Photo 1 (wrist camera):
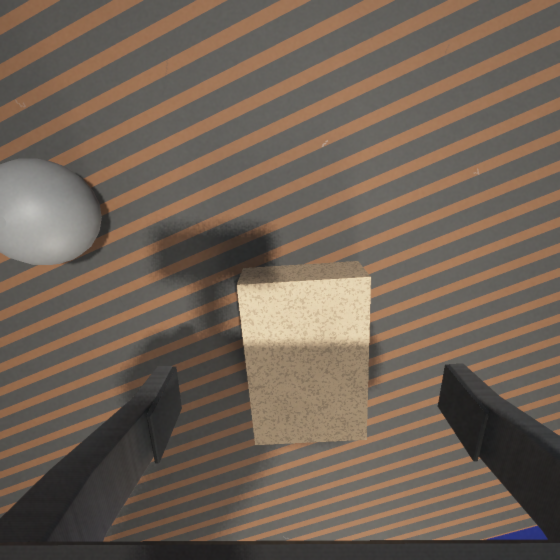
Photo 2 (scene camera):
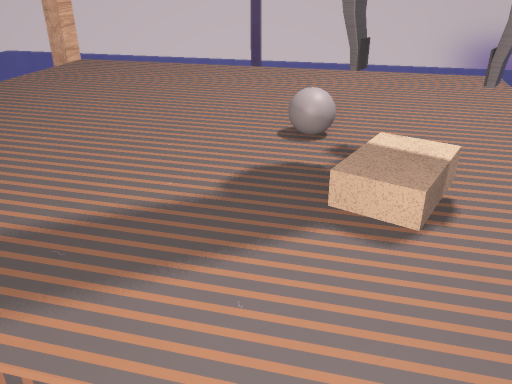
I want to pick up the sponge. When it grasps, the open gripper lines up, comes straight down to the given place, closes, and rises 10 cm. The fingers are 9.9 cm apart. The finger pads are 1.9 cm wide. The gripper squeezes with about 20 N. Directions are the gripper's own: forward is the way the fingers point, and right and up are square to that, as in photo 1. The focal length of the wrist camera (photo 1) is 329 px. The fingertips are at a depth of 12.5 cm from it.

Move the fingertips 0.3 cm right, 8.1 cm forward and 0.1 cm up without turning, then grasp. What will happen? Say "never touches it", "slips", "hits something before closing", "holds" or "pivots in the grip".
holds

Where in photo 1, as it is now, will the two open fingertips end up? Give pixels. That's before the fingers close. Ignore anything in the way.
[223, 301] and [385, 300]

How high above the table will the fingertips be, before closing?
0.8 cm
